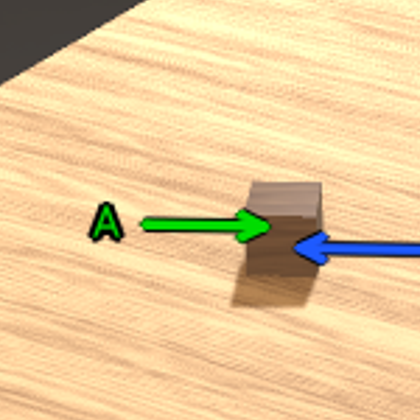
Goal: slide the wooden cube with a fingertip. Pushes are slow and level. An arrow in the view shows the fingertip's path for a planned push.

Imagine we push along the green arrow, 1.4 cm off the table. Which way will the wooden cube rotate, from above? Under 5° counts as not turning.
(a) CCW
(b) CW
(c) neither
c
